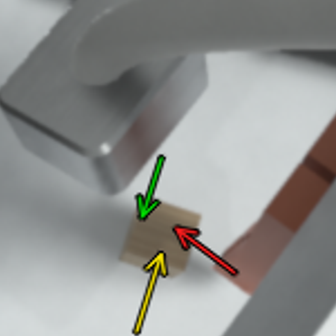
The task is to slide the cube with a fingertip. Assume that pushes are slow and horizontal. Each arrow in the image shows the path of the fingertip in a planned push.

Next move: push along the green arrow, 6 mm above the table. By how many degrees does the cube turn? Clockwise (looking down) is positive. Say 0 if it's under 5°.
-10
